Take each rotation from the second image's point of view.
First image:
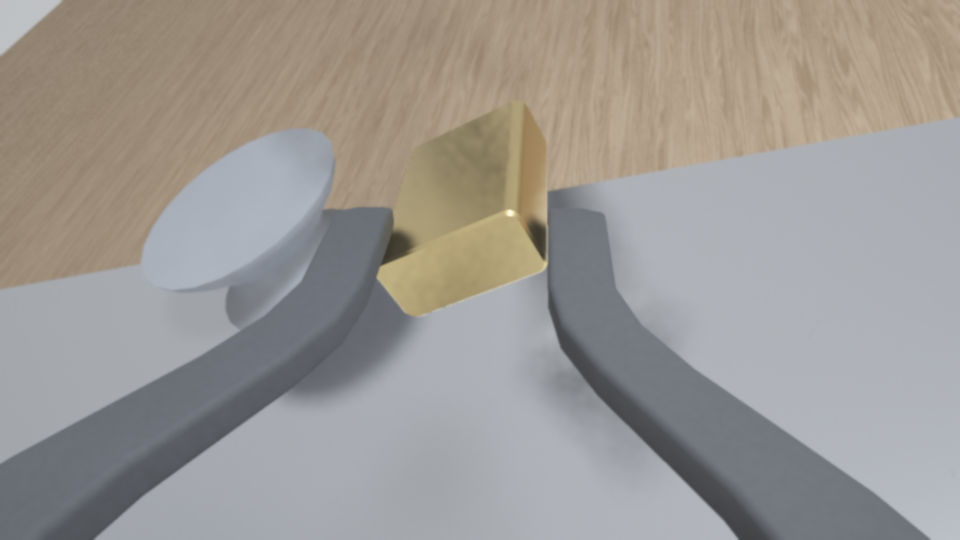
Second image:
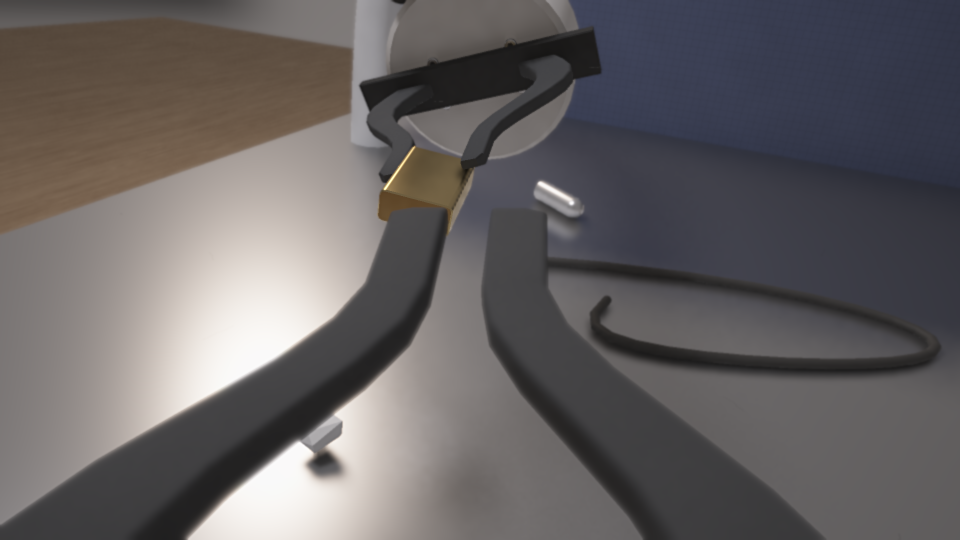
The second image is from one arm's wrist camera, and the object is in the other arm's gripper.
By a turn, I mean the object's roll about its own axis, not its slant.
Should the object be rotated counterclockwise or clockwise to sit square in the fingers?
Counterclockwise
